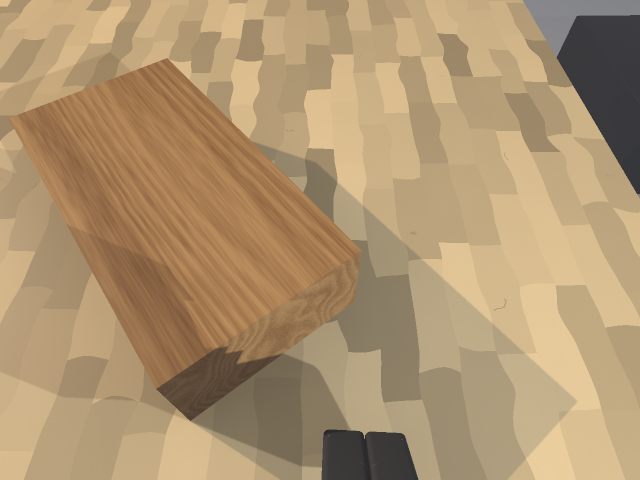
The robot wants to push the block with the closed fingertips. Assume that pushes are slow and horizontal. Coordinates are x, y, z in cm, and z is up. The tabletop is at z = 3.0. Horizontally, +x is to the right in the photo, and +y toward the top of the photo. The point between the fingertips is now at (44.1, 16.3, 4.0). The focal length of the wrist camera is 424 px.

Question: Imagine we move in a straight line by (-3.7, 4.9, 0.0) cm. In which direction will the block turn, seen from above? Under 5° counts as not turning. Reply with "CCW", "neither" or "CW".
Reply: neither

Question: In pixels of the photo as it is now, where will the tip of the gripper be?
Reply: (238, 293)
